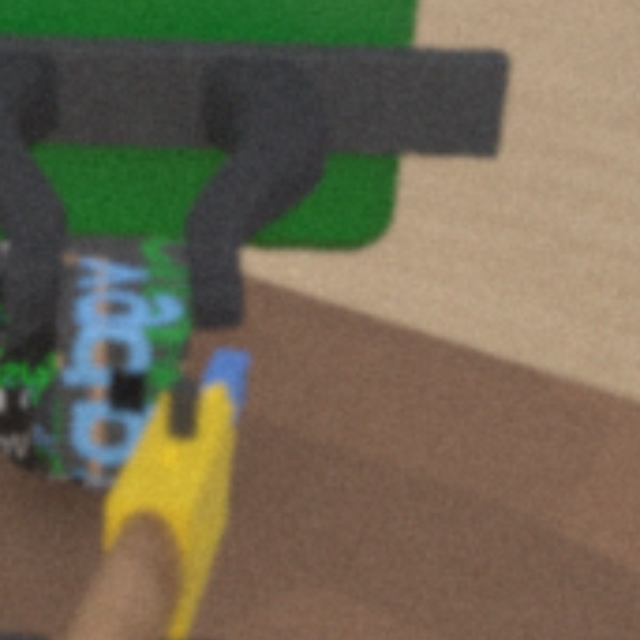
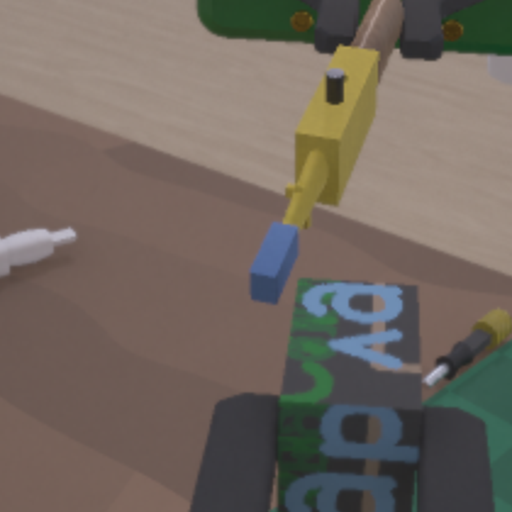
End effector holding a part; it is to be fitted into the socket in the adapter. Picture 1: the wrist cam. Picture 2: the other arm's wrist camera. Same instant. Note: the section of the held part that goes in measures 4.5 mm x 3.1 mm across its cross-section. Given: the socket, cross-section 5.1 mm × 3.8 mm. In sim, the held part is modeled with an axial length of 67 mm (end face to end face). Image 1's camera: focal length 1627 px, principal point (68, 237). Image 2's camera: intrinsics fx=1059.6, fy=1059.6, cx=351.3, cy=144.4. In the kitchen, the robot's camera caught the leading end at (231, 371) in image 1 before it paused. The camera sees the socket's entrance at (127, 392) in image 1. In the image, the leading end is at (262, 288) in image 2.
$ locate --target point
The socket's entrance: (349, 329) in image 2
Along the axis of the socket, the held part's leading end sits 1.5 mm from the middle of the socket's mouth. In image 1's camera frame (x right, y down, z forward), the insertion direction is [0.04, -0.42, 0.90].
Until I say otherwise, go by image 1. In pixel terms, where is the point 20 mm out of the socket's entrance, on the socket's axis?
(126, 507)

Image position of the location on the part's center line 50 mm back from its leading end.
(134, 602)

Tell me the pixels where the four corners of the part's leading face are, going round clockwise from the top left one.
(217, 348), (249, 352), (246, 395), (214, 391)

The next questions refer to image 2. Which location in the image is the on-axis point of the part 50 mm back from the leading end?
(363, 66)

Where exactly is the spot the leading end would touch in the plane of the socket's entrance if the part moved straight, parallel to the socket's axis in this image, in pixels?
(261, 296)

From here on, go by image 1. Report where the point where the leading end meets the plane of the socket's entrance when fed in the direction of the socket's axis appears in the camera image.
(230, 364)

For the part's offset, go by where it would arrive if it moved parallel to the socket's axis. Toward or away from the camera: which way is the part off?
Toward the camera

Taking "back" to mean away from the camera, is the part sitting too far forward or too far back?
too far forward

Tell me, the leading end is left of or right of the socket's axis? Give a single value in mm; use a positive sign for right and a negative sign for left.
10

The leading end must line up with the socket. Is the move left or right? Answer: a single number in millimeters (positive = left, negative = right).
10

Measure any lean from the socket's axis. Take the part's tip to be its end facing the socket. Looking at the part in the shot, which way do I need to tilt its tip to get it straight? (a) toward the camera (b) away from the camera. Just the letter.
a

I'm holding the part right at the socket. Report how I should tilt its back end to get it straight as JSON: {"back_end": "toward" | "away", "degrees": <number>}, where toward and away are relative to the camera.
{"back_end": "away", "degrees": 11}

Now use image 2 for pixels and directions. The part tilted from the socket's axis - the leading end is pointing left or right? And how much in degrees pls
left, 10 deg

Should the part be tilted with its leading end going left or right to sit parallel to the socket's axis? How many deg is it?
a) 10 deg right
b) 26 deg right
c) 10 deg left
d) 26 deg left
a
